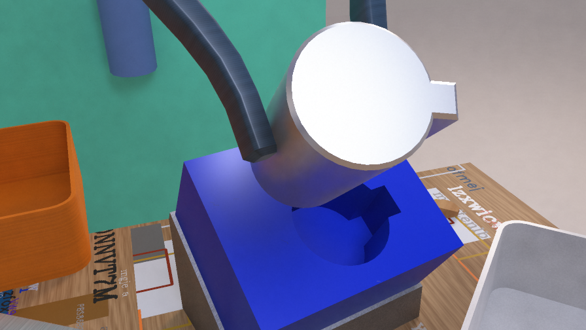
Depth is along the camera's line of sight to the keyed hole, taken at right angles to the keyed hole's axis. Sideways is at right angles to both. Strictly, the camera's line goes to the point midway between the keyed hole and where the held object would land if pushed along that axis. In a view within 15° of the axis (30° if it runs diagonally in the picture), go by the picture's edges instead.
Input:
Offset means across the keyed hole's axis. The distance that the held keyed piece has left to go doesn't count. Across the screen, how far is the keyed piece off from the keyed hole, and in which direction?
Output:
26.1 mm to the left
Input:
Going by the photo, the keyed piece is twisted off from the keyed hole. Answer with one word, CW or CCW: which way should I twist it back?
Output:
CCW
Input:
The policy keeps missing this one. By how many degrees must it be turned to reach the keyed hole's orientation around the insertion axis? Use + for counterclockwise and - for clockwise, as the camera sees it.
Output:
23°
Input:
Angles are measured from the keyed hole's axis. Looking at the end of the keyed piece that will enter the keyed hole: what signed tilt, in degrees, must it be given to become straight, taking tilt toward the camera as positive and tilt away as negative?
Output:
19°
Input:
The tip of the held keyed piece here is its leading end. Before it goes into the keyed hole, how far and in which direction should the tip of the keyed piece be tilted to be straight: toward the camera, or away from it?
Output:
19° toward the camera
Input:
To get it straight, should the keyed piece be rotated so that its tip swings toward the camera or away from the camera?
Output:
Toward the camera
